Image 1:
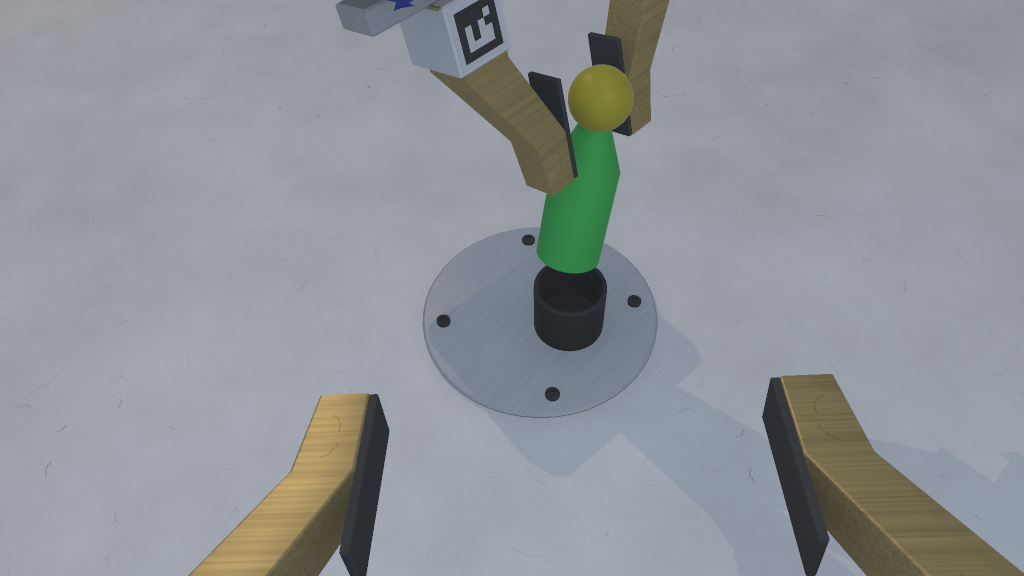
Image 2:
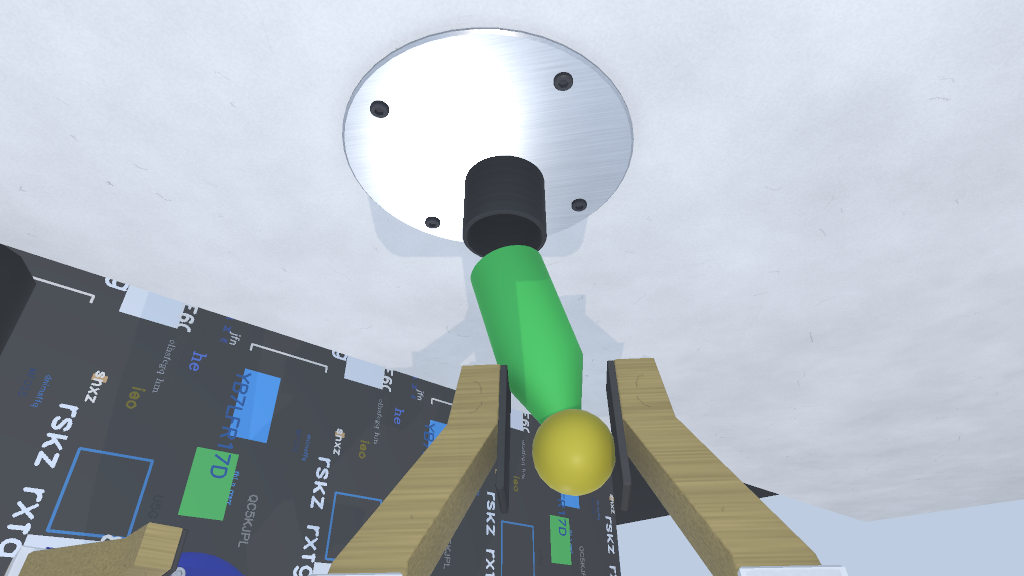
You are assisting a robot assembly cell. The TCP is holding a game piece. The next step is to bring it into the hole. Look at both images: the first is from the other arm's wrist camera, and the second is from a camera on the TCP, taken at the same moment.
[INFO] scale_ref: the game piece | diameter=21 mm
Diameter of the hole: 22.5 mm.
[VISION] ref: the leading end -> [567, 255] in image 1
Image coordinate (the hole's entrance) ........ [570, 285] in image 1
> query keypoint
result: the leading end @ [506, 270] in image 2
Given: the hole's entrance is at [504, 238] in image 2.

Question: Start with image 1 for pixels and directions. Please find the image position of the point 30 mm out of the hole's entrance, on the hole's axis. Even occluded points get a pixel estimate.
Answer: [573, 225]

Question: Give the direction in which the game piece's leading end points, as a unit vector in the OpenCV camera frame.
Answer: [-0.13, 0.79, 0.60]

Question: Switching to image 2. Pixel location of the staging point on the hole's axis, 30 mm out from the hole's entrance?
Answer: [504, 327]

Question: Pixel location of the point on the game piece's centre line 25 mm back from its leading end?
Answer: [533, 342]

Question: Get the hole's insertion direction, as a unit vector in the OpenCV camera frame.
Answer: [0.00, -0.84, 0.53]

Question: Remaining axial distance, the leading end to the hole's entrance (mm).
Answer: 13 mm

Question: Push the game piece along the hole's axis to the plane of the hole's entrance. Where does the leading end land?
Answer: [506, 232]

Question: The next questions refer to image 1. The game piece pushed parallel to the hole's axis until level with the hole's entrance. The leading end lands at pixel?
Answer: [566, 280]

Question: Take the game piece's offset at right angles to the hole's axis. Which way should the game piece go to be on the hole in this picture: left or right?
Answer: right

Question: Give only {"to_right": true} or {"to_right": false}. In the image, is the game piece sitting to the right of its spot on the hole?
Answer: {"to_right": false}

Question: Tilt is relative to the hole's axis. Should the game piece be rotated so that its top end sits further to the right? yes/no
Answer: no

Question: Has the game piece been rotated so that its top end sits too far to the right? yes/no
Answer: yes

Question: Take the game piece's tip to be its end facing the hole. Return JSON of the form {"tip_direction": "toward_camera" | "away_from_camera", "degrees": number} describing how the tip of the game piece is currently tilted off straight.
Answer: {"tip_direction": "toward_camera", "degrees": 15}

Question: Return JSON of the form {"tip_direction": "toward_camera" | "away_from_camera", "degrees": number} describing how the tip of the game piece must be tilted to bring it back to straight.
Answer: {"tip_direction": "away_from_camera", "degrees": 15}

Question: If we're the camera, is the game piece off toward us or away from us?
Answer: away from us

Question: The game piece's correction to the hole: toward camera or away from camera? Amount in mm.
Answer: Toward camera, 2 mm.

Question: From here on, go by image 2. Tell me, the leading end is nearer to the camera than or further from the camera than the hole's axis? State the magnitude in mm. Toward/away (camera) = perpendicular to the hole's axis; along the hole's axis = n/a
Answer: 3 mm nearer

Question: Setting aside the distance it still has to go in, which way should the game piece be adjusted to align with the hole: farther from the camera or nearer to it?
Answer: Farther
